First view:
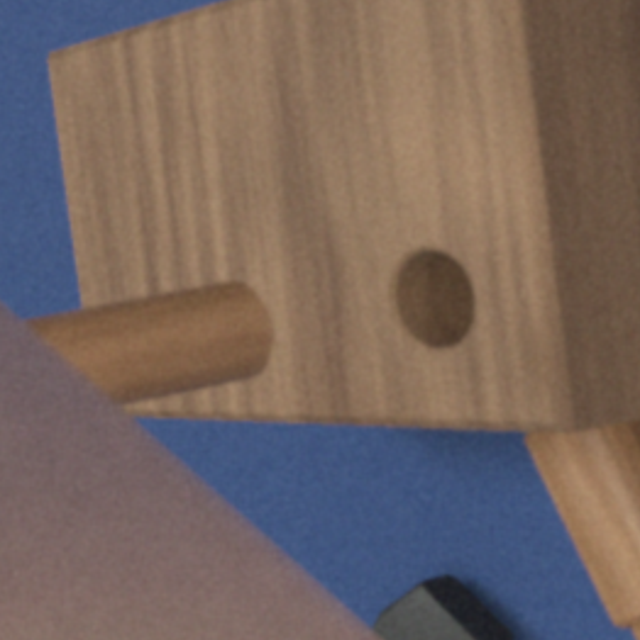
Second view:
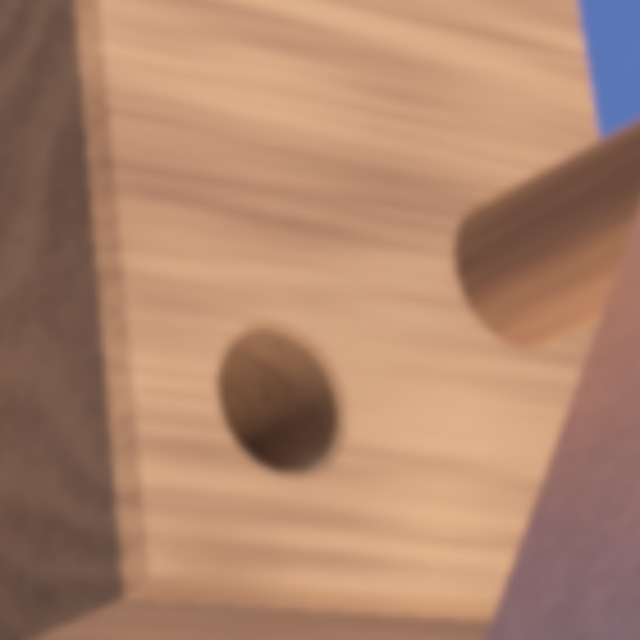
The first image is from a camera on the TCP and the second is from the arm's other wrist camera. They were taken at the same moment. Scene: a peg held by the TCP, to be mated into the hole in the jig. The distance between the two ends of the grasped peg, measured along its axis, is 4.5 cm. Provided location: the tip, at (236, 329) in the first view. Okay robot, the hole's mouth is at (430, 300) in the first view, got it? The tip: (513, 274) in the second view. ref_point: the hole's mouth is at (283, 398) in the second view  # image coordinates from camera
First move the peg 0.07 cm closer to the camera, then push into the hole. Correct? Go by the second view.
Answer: Yes. It's already straight, so go ahead.
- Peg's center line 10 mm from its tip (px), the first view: (127, 351)
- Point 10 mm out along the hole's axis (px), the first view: (328, 319)
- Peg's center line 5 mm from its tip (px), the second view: (581, 240)
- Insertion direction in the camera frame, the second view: [-0.66, 0.40, 0.64]
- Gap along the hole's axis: 1.81 cm
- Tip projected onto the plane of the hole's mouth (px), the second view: (288, 388)
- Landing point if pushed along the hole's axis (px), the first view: (423, 295)
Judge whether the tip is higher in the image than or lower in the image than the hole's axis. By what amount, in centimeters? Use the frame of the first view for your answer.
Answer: 0.05 cm higher
